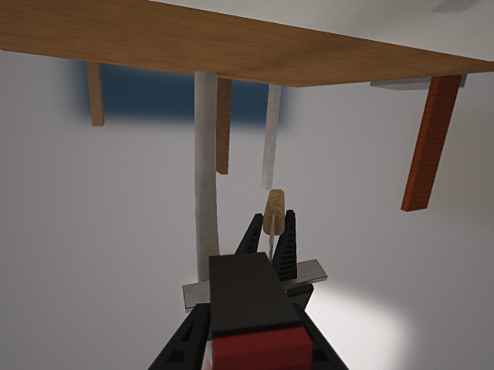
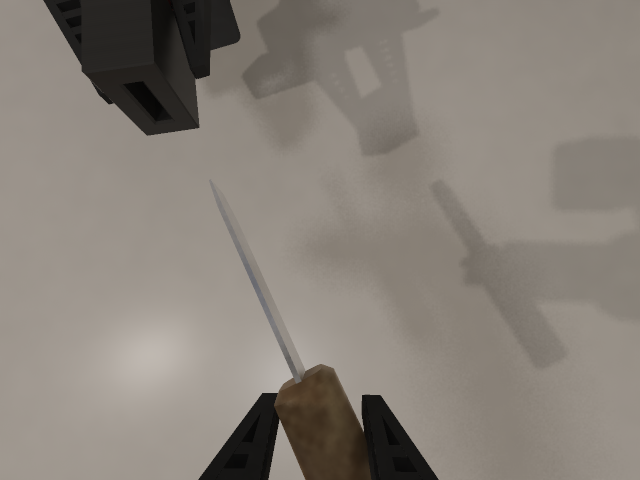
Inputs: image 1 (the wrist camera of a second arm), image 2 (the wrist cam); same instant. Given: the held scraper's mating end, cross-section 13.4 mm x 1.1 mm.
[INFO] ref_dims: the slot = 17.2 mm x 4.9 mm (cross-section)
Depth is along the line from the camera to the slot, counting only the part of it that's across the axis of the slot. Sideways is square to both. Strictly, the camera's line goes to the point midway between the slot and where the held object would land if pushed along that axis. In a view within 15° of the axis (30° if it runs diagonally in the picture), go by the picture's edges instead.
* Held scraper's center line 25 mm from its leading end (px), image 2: (257, 278)
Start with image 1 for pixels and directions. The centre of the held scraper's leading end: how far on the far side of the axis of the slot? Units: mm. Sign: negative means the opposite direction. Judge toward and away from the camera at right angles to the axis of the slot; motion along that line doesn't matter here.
10.3
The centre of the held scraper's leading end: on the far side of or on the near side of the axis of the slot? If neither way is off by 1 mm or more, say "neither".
Far side
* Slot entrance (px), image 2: (149, 105)
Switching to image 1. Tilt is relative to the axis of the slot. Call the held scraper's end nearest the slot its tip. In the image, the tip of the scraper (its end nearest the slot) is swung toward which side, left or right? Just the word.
left
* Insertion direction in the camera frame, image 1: [0.17, 0.19, -0.97]
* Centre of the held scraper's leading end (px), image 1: (269, 261)
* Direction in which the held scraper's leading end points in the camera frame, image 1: [-0.13, 0.18, -0.98]
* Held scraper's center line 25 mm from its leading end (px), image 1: (271, 239)
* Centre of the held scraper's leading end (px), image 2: (216, 187)
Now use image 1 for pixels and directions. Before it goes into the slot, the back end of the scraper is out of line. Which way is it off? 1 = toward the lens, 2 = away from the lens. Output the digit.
2
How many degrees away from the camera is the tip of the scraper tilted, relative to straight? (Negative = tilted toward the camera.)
-6°
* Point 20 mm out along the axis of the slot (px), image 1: (231, 265)
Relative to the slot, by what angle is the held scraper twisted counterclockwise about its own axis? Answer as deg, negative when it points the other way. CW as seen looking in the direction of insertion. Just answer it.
0
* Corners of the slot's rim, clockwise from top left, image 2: (122, 86), (142, 83), (172, 121), (156, 123)
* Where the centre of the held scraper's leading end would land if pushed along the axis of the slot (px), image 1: (291, 305)
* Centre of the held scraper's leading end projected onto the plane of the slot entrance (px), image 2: (206, 83)
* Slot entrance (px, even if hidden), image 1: (237, 296)
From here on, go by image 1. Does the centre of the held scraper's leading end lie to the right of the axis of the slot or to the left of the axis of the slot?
Right
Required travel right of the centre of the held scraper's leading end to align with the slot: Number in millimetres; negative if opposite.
-15.0
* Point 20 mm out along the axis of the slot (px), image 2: (153, 171)
